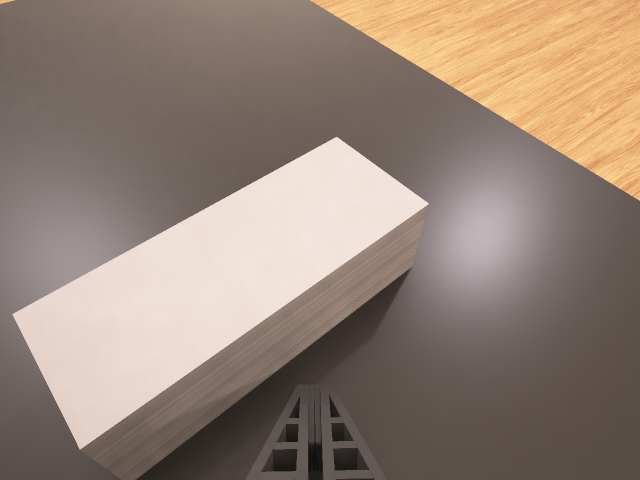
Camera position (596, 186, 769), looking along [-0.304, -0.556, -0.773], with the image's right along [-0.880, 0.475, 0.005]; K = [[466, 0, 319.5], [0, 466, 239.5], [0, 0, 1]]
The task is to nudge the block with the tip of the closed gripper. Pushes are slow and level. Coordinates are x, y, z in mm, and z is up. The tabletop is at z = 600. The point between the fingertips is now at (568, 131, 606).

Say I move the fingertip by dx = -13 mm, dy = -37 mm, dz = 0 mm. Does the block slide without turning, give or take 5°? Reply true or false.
false
